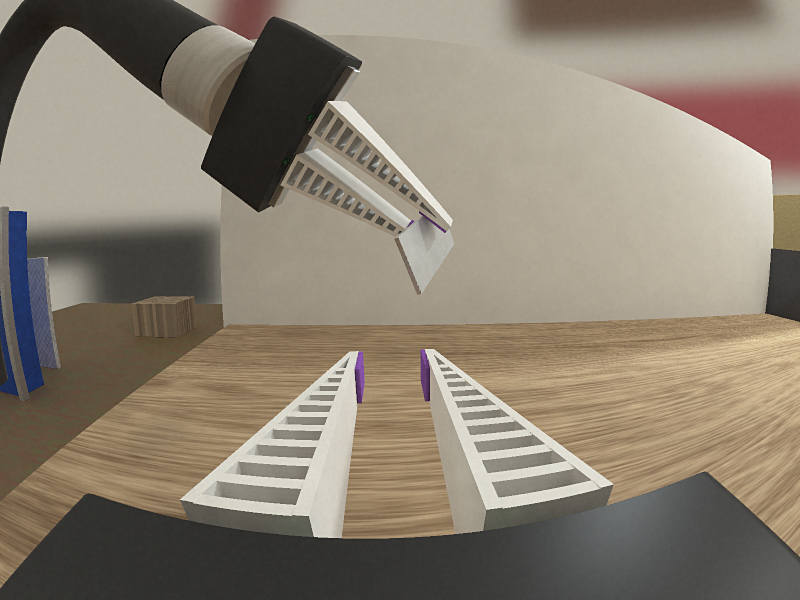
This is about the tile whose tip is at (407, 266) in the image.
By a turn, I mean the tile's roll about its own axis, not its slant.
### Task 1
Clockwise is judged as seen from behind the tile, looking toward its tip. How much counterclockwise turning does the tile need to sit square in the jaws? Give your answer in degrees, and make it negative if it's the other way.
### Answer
-30
